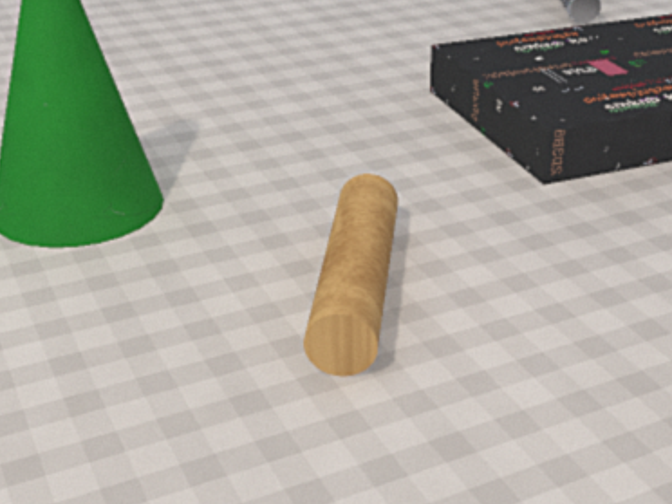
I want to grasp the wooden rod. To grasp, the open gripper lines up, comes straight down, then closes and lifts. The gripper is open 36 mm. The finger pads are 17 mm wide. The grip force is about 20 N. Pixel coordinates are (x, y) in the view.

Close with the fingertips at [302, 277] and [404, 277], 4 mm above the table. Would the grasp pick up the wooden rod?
Yes
